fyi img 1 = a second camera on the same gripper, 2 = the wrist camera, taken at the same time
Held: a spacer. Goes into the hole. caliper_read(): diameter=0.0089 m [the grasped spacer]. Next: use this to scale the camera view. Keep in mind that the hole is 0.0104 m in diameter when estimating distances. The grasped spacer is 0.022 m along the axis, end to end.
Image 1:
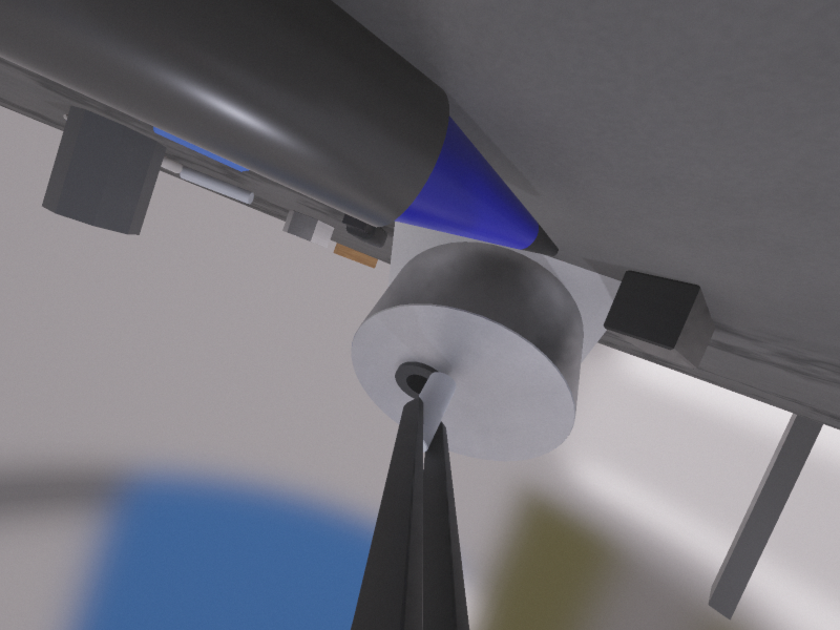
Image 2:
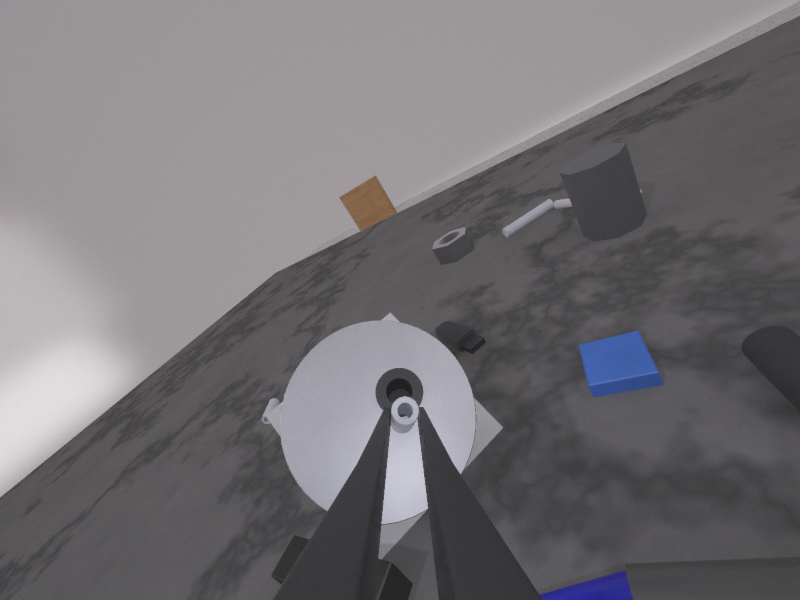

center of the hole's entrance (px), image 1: [420, 385]
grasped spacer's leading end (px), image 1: [442, 382]
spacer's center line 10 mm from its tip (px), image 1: [430, 407]
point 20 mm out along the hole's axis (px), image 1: [395, 436]
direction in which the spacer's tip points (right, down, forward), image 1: [0.41, -0.60, 0.69]
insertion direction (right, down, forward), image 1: [0.37, -0.63, 0.68]
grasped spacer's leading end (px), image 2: [402, 420]
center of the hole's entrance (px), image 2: [399, 391]
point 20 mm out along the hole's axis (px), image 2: [398, 379]
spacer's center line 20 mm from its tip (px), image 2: [404, 411]
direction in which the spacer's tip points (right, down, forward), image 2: [-0.04, 0.45, 0.89]
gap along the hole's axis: 2 mm
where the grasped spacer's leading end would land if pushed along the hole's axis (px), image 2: [402, 421]
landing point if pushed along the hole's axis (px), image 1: [444, 377]
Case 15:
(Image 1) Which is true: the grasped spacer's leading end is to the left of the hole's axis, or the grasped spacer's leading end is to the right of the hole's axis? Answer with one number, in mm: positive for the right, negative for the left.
6
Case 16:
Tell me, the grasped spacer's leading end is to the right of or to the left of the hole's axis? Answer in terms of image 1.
right
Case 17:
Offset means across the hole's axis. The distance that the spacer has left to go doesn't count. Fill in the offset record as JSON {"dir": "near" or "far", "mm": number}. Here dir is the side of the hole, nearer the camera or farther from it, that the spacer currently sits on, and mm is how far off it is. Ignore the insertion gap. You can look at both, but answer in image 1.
{"dir": "near", "mm": 10}
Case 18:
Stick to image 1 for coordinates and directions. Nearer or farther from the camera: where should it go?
farther
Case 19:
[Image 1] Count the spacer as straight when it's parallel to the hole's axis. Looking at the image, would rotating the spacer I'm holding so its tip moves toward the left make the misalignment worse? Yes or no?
No
